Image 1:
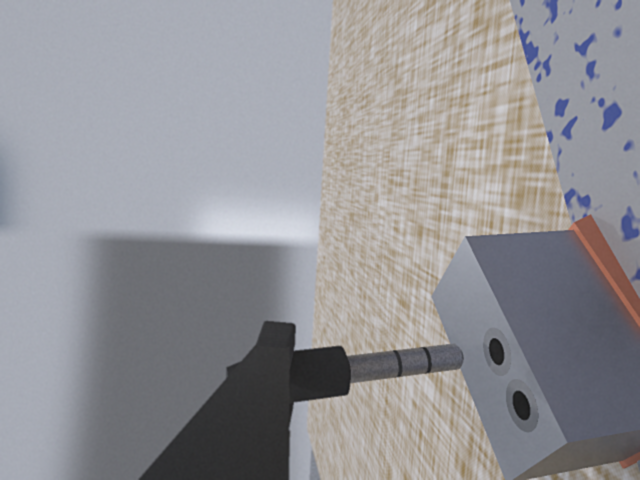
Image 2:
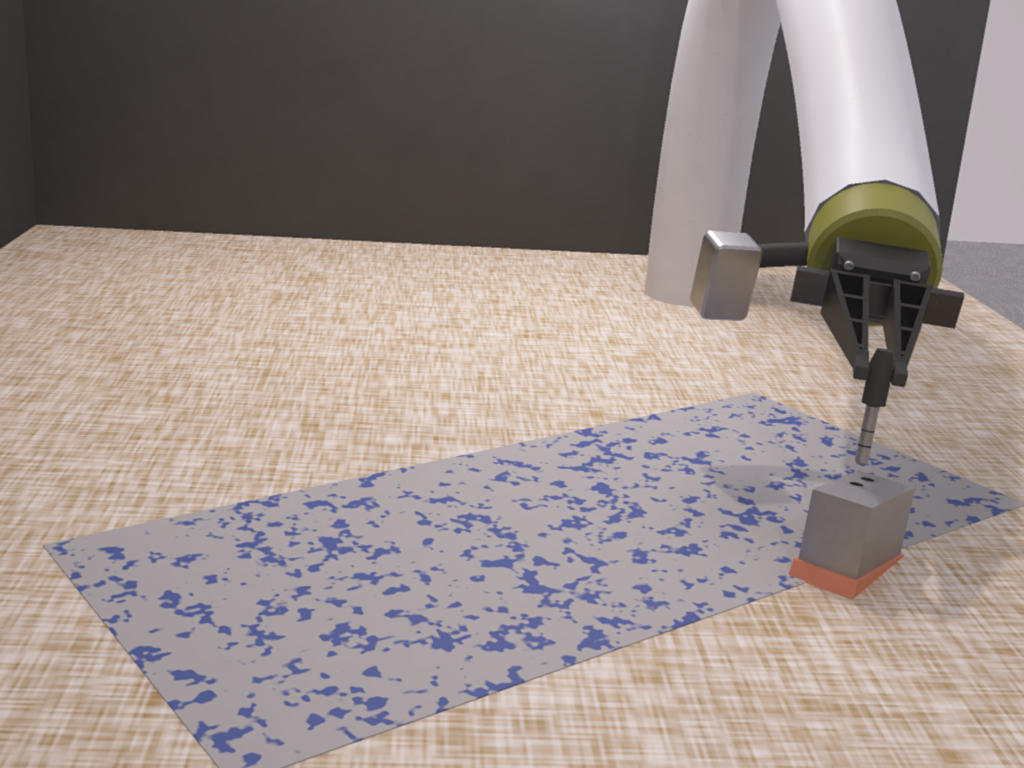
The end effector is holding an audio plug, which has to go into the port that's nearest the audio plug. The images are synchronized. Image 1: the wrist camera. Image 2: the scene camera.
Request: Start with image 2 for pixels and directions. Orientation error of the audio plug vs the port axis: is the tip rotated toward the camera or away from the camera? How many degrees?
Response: 0 deg
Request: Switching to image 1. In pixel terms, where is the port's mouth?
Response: (496, 351)
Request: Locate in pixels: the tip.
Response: (459, 355)
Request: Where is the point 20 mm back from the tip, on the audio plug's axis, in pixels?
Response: (383, 365)
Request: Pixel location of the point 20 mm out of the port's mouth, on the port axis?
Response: (423, 360)
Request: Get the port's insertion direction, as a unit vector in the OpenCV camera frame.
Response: [0.97, -0.06, 0.25]
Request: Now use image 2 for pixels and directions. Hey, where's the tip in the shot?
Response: (860, 463)
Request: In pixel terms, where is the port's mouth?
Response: (856, 484)
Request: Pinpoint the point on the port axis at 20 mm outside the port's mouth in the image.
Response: (864, 444)
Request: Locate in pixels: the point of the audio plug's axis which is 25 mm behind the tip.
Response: (871, 413)
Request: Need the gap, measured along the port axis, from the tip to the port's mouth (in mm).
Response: 10.5 mm
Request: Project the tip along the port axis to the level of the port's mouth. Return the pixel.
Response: (856, 484)
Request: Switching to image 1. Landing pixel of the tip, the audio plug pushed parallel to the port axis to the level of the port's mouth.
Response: (496, 351)
